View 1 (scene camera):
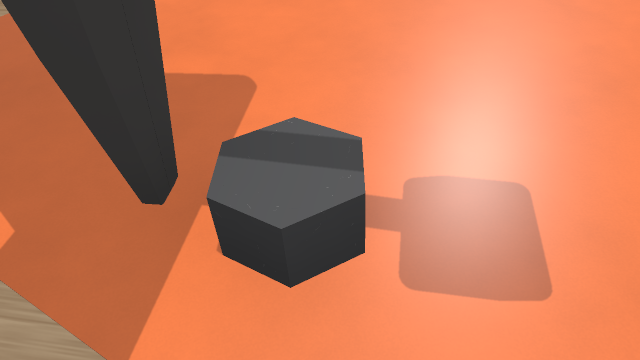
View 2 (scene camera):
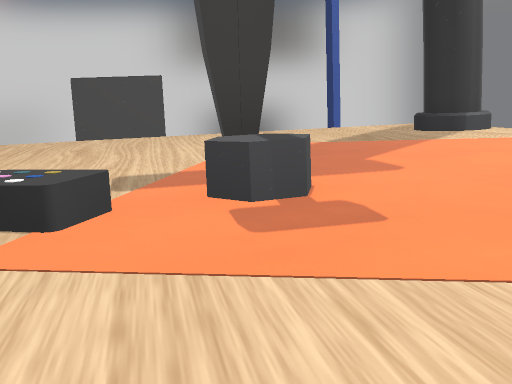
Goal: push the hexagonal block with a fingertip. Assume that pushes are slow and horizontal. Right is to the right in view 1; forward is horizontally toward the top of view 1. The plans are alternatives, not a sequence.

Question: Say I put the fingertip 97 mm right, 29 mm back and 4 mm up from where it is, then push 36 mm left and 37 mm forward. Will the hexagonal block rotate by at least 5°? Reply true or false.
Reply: true

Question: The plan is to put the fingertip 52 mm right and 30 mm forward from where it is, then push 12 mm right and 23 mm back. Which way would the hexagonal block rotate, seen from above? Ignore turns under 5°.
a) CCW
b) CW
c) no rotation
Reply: b

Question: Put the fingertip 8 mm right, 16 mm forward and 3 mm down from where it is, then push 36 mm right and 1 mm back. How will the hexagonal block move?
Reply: It slides, and turns clockwise by about 25° (seen from above).
